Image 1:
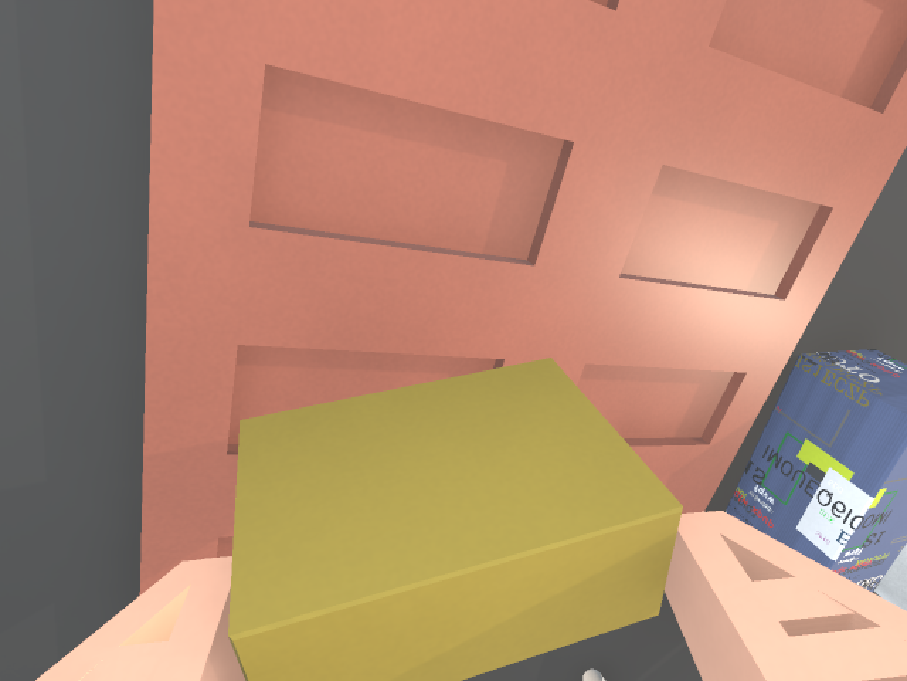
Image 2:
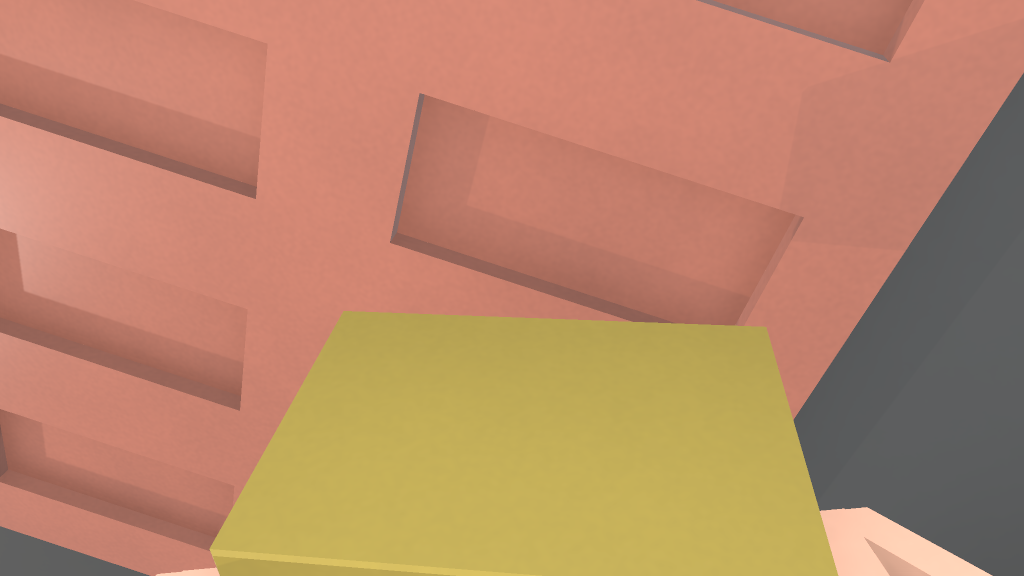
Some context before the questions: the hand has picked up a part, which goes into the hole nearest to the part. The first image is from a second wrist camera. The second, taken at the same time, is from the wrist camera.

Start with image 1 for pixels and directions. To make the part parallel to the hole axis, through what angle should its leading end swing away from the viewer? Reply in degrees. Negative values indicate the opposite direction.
-1
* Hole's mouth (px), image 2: (583,230)
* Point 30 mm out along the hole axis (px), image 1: (430,548)
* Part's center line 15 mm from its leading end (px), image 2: (533,502)
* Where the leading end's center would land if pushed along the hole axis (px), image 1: (378,364)

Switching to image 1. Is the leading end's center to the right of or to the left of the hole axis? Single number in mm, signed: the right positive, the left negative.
+3.1

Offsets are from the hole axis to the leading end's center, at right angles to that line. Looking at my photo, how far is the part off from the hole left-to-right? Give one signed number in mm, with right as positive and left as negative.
+3.1 mm
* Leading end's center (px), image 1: (410,434)
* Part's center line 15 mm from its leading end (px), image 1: (441,520)
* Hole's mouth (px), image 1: (373,404)

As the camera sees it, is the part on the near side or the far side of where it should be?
the near side

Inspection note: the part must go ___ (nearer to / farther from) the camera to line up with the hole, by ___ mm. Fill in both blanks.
Farther from, 6.7 mm
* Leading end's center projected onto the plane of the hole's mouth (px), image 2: (569,285)
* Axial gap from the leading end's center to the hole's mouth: 17.9 mm

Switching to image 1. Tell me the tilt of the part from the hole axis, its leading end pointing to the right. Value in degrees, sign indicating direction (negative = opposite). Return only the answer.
+3

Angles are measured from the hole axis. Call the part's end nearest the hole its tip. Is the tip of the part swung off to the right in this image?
Yes.
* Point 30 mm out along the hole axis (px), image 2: (546,407)
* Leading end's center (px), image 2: (548,381)

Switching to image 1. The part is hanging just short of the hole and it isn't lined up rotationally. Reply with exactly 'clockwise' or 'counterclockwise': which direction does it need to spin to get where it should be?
clockwise

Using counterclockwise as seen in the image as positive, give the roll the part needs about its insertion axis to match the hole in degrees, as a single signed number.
-17

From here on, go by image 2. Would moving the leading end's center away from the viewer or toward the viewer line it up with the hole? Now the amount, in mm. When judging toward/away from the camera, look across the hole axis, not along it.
Toward, 7.4 mm
